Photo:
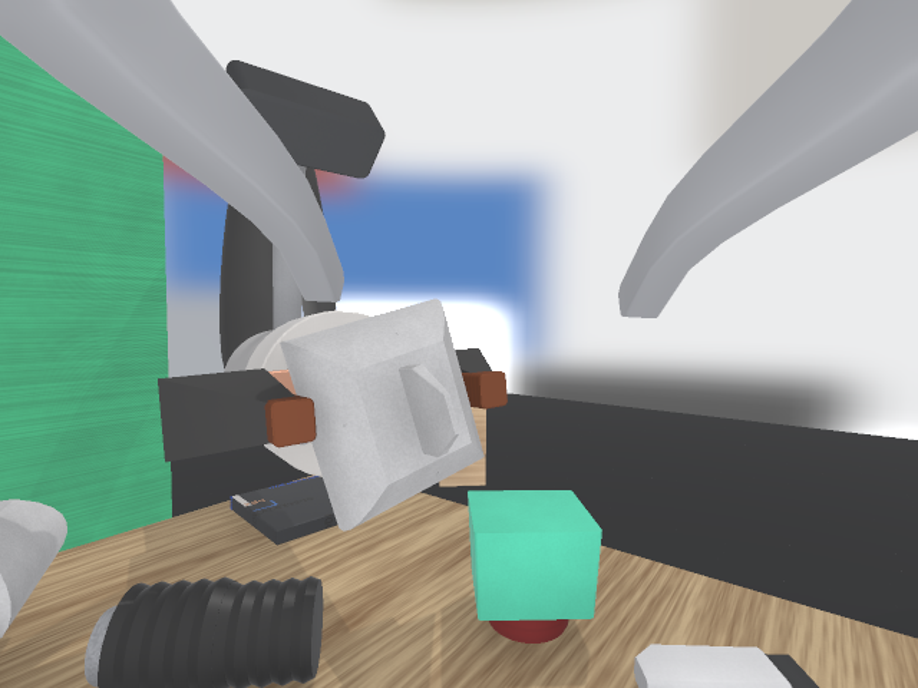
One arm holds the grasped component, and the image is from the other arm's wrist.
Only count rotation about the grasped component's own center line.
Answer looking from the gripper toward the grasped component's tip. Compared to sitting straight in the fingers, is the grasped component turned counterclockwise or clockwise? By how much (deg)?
clockwise, 12°
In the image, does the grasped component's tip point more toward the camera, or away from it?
toward
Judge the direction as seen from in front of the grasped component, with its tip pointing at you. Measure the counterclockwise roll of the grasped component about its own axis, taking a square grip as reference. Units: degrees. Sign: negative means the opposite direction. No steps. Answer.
12
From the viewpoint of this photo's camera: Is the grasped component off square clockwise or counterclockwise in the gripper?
counterclockwise
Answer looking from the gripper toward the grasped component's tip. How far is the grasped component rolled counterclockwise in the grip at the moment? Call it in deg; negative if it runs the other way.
-12
